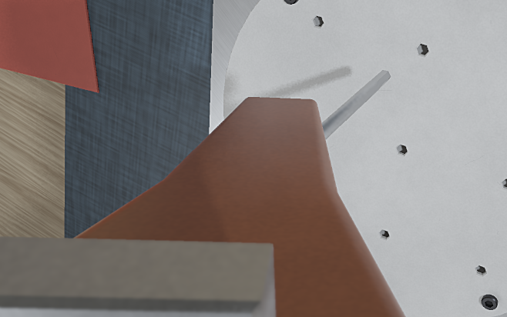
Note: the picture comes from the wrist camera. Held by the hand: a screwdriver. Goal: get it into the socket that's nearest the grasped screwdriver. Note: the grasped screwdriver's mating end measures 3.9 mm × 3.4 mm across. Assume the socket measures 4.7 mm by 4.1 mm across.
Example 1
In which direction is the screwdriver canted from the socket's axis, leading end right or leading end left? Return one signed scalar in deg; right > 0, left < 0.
1

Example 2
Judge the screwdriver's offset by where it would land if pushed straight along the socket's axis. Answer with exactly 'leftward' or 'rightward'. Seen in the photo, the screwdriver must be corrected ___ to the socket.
rightward

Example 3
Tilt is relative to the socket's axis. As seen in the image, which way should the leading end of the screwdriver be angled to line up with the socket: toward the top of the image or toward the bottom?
bottom

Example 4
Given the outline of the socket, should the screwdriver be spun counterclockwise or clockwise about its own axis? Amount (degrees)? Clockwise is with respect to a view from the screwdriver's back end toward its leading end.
clockwise, 5°

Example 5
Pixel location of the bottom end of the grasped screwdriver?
[385, 75]

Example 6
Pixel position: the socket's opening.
[422, 50]

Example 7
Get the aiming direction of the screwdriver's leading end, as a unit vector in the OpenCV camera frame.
[0.39, -0.41, 0.82]

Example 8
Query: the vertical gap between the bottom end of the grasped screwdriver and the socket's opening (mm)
31 mm

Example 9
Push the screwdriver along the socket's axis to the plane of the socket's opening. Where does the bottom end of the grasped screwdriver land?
[414, 52]

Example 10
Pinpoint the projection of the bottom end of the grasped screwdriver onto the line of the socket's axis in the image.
[394, 72]

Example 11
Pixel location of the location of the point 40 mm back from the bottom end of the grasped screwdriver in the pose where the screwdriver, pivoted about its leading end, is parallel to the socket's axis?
[332, 117]
